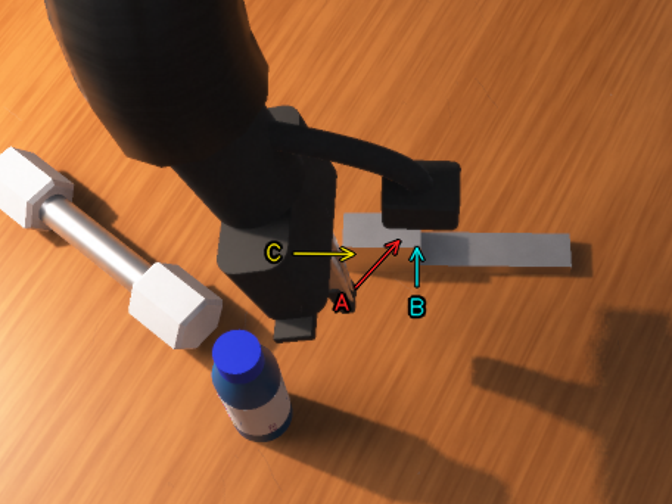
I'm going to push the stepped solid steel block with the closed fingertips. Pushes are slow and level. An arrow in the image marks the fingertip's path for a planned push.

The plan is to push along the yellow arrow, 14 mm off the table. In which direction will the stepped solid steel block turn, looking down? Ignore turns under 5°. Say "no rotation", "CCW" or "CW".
no rotation
